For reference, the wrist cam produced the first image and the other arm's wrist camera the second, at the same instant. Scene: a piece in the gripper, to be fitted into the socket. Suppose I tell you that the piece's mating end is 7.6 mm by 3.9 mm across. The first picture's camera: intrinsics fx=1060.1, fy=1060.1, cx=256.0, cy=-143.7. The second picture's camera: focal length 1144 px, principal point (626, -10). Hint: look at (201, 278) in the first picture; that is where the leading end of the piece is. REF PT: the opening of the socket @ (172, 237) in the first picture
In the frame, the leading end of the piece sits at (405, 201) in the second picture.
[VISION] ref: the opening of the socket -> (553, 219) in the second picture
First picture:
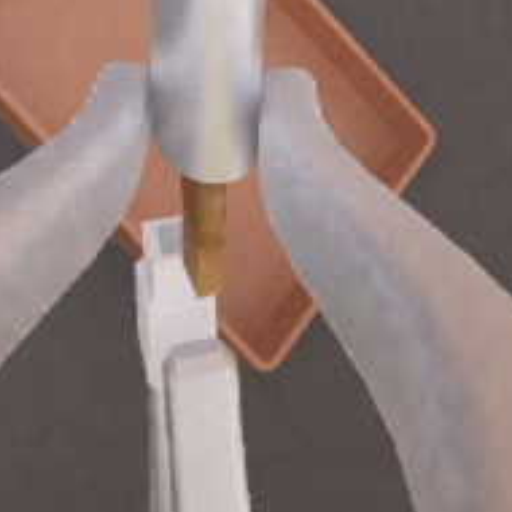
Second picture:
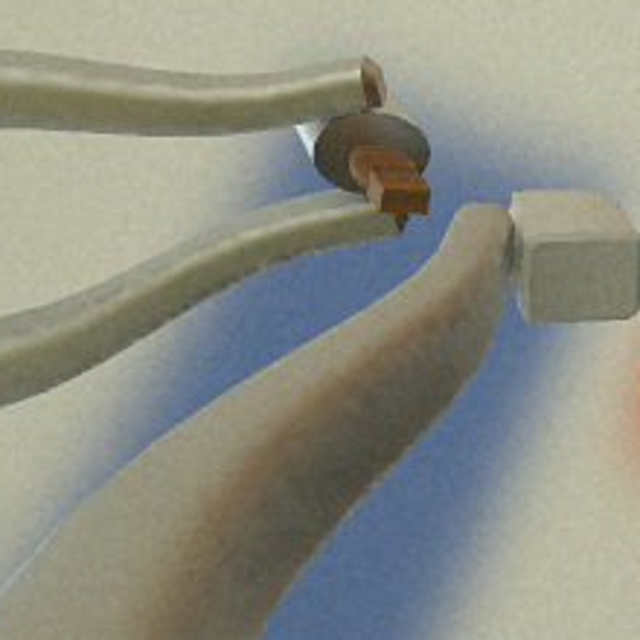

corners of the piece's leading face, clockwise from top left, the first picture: (182, 264), (205, 257), (222, 293), (197, 300)
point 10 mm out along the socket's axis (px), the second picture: (542, 199)
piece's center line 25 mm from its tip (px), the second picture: (374, 156)
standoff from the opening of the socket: 7 mm
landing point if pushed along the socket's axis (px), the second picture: (407, 216)
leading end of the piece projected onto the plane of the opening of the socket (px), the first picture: (203, 316)
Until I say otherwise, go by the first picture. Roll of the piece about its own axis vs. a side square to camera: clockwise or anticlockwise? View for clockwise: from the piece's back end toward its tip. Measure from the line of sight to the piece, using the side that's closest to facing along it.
anticlockwise
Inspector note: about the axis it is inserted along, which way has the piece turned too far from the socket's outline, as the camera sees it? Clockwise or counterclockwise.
counterclockwise
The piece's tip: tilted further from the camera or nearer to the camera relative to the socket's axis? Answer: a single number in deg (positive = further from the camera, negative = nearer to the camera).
9
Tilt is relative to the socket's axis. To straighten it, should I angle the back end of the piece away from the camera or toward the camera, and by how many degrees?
Away from the camera, 9 degrees
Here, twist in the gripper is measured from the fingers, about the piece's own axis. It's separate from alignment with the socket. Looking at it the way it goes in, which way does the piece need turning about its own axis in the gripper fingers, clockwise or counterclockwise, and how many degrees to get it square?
21° clockwise
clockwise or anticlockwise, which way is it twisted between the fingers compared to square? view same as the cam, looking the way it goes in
anticlockwise
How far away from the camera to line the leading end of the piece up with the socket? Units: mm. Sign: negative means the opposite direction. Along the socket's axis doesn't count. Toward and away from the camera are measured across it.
21
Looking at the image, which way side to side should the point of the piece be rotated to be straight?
Right
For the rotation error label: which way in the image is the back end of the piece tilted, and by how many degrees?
Right, 2°
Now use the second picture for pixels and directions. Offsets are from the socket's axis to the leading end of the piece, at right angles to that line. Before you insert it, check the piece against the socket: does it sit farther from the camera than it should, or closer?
Closer
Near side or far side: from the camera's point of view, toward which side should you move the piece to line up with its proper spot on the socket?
Far side
